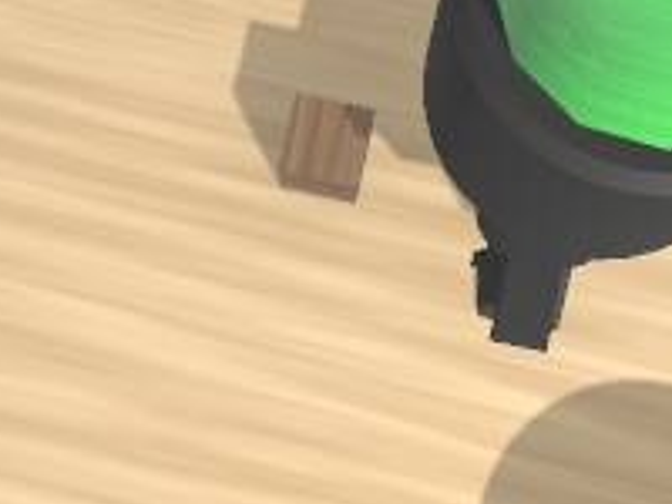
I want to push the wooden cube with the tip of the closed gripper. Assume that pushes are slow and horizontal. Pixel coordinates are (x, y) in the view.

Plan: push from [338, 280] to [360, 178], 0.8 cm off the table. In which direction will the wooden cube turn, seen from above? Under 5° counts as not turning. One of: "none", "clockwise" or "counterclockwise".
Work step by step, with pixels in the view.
In the view, it goes mostly up.
The center of mass is at [326, 149].
The push's line passes right of the center of mass.
Pushing up, right of the center of mass, turns it counterclockwise.
Answer: counterclockwise
